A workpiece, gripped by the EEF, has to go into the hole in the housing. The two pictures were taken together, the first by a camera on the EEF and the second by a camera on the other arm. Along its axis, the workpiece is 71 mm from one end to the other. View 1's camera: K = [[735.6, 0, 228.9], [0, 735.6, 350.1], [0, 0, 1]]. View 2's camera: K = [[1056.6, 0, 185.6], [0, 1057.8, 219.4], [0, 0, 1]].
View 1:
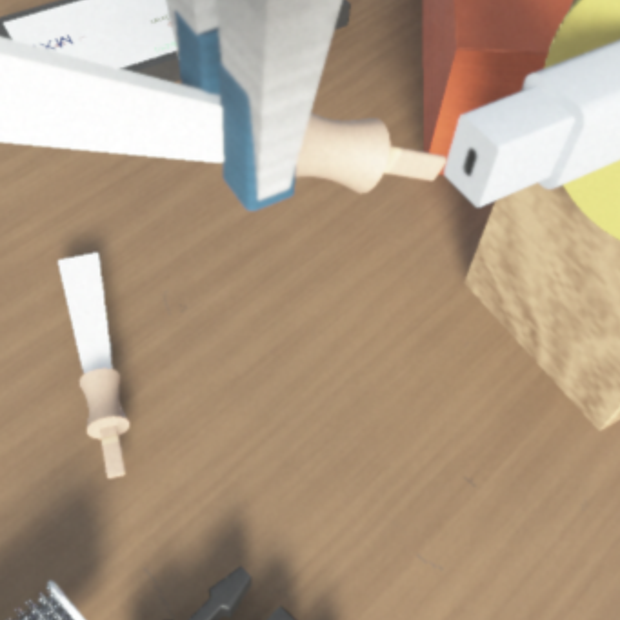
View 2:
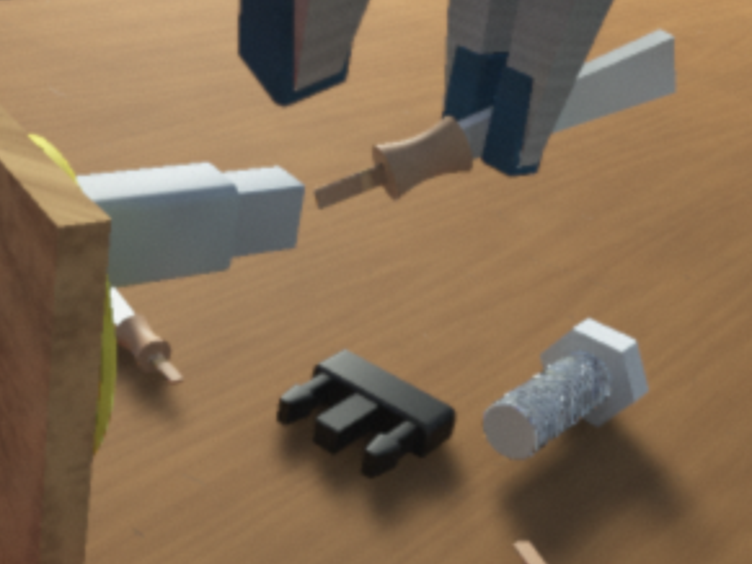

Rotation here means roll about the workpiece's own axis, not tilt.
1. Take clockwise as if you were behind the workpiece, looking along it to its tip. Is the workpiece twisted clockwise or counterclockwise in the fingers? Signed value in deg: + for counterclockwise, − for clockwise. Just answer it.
-3
